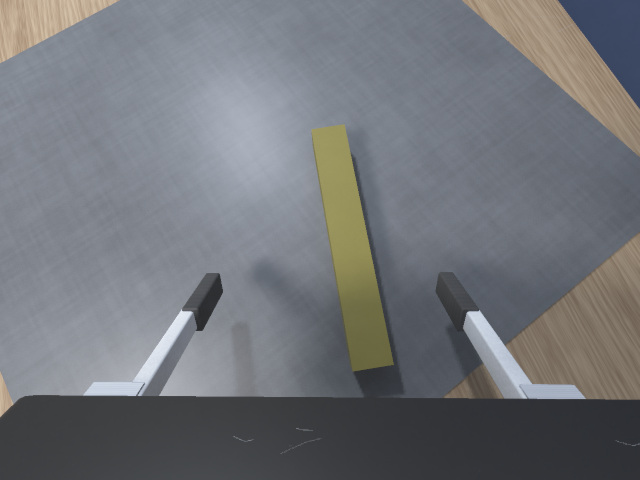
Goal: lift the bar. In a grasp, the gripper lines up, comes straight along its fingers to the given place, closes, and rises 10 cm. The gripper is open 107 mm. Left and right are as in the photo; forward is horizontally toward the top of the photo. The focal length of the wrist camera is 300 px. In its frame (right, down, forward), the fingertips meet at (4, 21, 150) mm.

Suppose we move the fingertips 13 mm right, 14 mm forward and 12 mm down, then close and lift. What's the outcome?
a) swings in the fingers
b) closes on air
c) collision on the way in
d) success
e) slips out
d

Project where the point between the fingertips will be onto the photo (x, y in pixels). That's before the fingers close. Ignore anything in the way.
(351, 259)

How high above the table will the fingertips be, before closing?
13 mm

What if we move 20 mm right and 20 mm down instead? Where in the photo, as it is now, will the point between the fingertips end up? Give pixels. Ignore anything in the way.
(364, 286)

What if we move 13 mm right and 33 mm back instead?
(355, 351)

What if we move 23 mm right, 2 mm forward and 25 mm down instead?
(367, 283)
